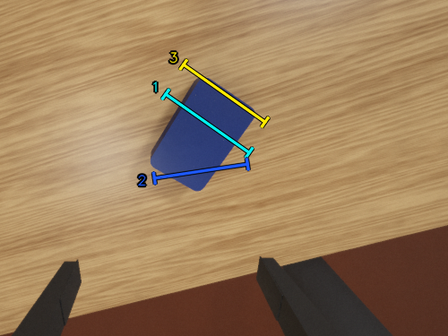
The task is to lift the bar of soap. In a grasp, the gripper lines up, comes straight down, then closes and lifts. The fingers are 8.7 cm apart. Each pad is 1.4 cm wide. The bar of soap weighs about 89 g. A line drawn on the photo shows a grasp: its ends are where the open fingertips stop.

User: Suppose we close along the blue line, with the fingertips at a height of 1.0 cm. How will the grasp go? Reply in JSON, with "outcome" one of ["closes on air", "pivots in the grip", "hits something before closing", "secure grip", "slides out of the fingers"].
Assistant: {"outcome": "slides out of the fingers"}
